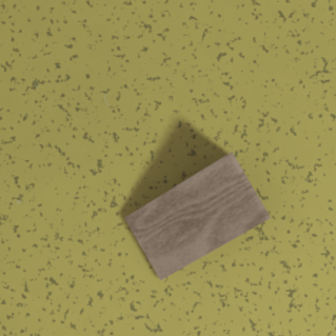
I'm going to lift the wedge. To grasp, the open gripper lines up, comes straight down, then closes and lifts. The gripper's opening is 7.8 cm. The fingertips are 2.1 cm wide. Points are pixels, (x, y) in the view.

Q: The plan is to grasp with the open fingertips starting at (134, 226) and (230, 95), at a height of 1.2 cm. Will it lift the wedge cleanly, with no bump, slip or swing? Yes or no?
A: No
